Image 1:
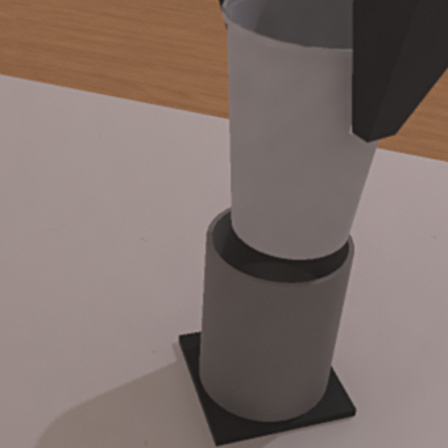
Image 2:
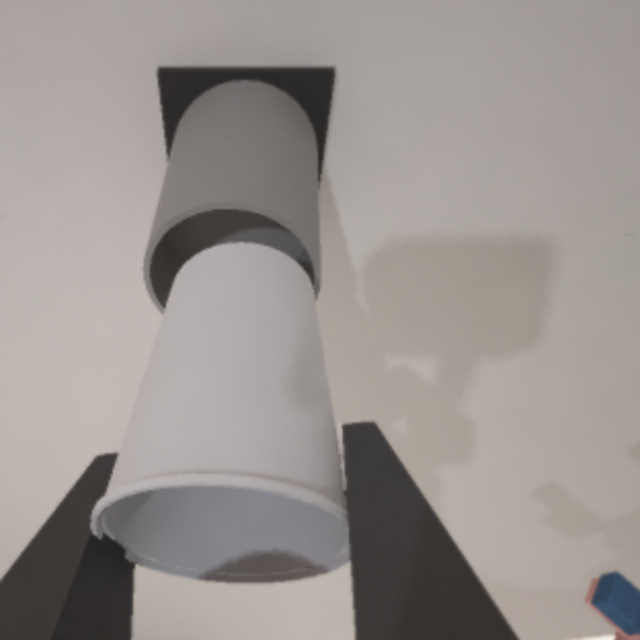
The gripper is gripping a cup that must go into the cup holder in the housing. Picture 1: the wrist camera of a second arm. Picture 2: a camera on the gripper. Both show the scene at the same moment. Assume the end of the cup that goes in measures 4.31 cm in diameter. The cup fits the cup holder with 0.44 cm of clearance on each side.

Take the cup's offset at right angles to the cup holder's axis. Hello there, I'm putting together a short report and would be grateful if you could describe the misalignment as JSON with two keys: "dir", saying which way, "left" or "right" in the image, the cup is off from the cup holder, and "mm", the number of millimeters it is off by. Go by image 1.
{"dir": "right", "mm": 3}
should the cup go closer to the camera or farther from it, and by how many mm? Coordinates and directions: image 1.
farther from the camera, 3 mm
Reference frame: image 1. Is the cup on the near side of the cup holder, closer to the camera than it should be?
Yes
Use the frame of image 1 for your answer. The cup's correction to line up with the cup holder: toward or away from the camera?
Away
